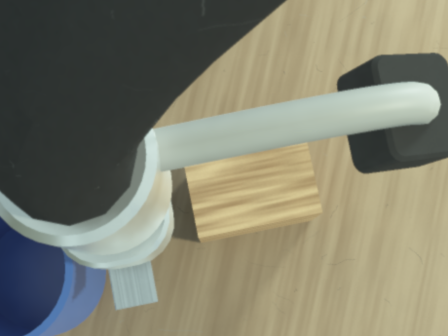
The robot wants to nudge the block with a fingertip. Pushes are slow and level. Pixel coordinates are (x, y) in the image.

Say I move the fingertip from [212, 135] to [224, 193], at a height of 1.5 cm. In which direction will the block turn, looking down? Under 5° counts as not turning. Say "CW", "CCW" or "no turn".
CCW
